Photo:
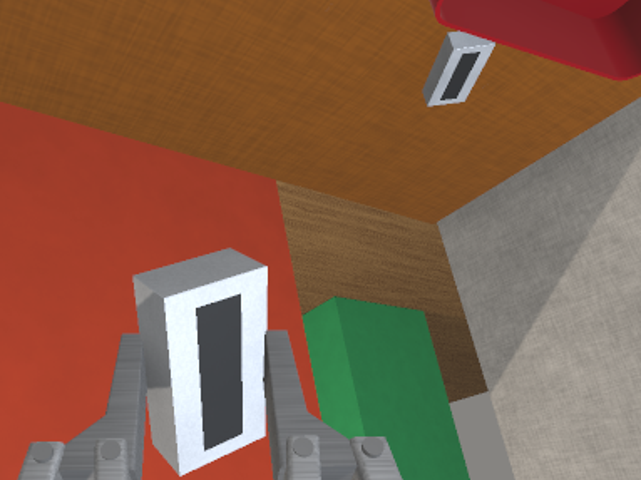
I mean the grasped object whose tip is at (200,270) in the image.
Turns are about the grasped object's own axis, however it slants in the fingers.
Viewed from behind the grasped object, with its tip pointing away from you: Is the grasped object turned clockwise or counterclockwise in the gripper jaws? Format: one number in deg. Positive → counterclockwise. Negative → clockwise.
-32
